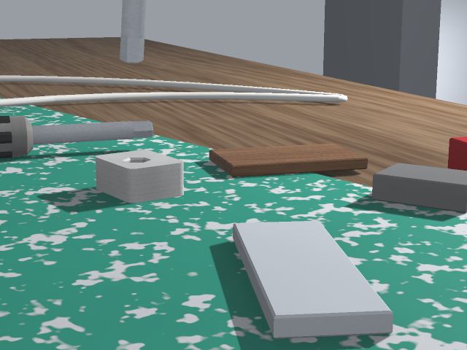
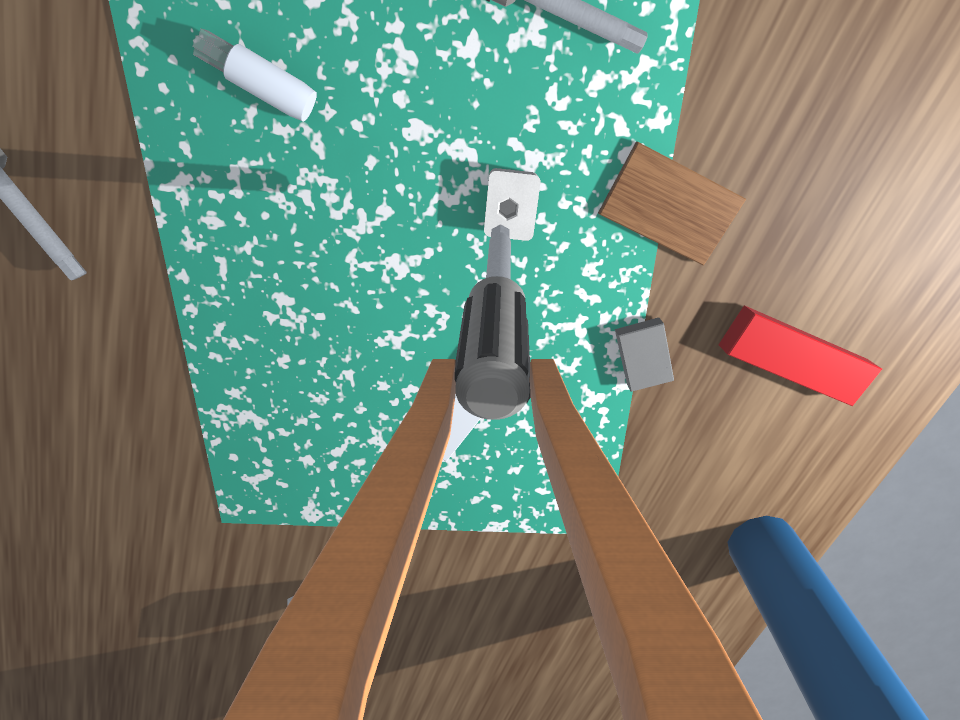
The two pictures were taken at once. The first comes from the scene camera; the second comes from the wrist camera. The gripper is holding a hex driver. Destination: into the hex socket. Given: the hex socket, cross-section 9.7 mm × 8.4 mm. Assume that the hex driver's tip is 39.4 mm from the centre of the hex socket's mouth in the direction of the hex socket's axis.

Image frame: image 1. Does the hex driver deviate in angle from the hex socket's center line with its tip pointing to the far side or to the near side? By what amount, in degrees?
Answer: far side, 9°

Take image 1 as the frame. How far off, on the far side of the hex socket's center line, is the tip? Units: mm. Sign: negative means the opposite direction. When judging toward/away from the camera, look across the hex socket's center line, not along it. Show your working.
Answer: Tip at (131, 61), hex socket at (136, 159)
Gap along the axis ≈ 39.4 mm
Pushed straight in, it lands at (133, 162)
Its miss has a component of 2.8 px to the near side
Scale that way ≈ 0.51 px/mm
Offset = 2.8 / 0.51 = 5.5 mm
=> -5.5
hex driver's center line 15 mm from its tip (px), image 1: (133, 21)
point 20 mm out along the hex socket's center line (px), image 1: (135, 109)
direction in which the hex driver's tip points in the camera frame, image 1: [-0.09, 0.93, 0.35]
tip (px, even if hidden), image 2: (500, 233)
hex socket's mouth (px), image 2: (507, 209)
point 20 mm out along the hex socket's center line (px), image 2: (509, 216)
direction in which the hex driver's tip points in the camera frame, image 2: [0.03, -0.56, 0.83]
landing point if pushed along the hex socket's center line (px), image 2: (499, 217)
